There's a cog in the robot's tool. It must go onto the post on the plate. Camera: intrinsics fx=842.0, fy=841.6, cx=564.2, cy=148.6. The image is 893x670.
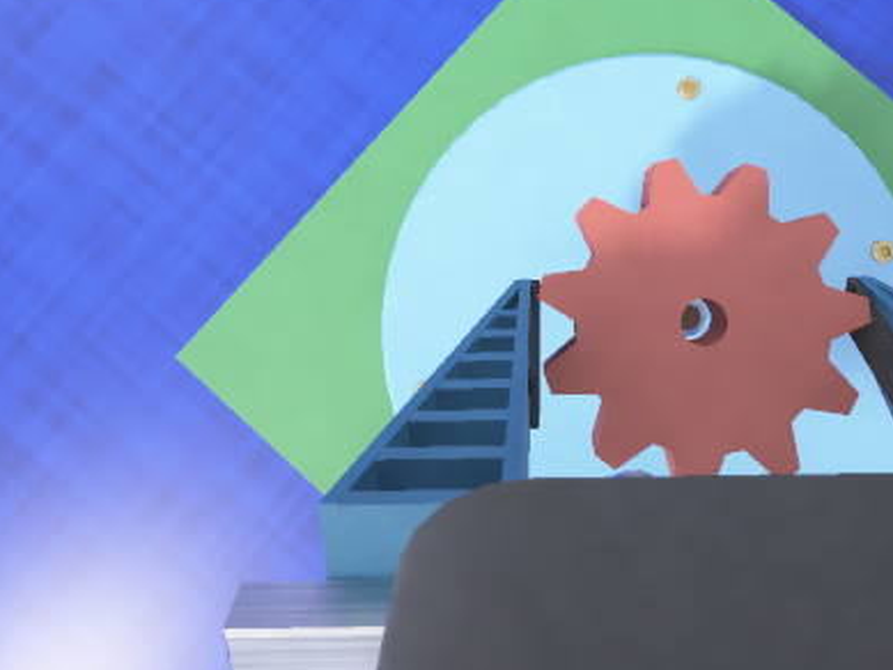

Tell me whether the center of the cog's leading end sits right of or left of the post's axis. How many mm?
0.0 mm

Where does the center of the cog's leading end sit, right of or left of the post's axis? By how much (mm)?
0.0 mm

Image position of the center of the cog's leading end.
(689, 317)

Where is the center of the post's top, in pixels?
(687, 317)

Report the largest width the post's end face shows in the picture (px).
27

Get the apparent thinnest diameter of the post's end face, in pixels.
26

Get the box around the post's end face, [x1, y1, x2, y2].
[674, 303, 700, 330]

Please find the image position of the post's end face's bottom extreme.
(687, 330)

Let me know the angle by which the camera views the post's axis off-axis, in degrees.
10

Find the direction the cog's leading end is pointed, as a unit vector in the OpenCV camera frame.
[-0.02, 0.15, 0.99]

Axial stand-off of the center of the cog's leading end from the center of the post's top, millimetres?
Unclear when looking along the axis: probably 0 to 8 mm. A look from the side would settle it.
